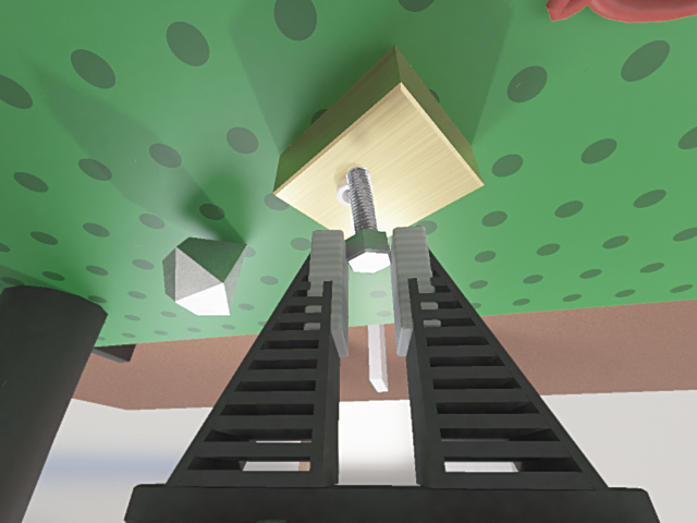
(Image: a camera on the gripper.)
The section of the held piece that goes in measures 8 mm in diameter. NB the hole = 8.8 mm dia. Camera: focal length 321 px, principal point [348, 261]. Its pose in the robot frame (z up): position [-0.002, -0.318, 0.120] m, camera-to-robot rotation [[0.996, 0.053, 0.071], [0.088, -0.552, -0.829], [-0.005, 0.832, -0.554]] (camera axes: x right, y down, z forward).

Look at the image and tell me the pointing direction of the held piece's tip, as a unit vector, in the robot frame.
[-0.10, 0.08, -0.99]
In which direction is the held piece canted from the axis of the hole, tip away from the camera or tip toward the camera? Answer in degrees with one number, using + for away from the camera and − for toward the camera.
-5.0
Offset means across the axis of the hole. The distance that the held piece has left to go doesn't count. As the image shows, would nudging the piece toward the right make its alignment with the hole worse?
Yes
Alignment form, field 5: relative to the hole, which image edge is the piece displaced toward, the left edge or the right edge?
Right edge
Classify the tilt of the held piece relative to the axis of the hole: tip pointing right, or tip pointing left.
left
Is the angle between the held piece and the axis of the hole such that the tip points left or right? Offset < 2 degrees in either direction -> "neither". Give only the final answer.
left
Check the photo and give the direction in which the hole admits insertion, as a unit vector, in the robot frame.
[0.00, 0.00, -1.00]
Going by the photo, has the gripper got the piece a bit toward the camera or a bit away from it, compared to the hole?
A bit toward the camera, 16.9 mm.
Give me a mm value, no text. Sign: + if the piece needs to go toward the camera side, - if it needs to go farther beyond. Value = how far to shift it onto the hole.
-16.9
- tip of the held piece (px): [358, 174]
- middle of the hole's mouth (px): [352, 196]
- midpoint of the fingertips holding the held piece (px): [368, 249]
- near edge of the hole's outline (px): [352, 188]
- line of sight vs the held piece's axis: 46.5 degrees
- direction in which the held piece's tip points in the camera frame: [-0.08, -0.87, 0.48]
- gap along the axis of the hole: 6.7 mm
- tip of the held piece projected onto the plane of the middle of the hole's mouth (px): [358, 161]
